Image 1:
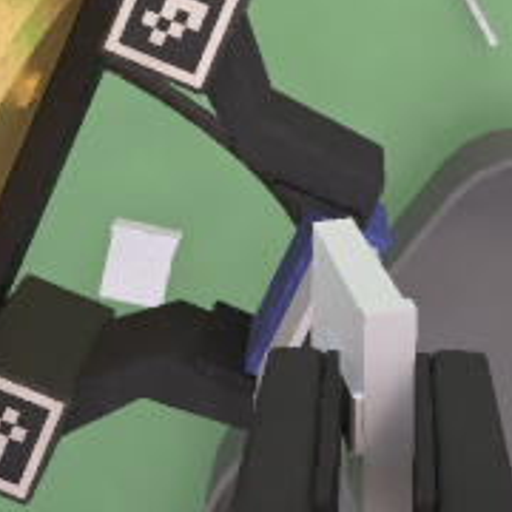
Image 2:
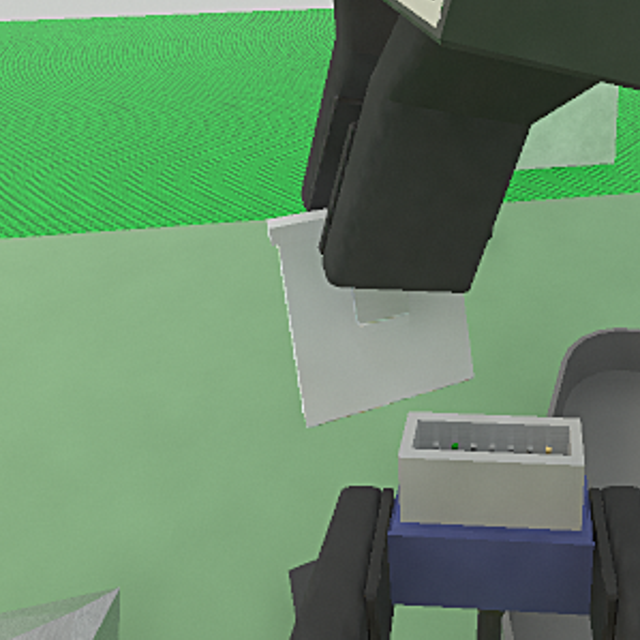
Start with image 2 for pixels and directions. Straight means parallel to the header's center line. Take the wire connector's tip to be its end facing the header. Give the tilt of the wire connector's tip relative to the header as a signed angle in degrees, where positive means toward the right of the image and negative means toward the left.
+6.1°

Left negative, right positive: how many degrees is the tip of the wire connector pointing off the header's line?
6.1°

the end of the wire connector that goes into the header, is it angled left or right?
right

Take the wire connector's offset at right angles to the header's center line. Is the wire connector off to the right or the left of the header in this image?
The left

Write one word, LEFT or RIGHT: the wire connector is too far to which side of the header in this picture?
LEFT

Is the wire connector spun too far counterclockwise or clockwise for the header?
Counterclockwise

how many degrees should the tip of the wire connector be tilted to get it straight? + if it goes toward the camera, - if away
-12.5°

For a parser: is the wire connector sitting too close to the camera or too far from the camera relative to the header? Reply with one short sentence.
It is too close to the camera.
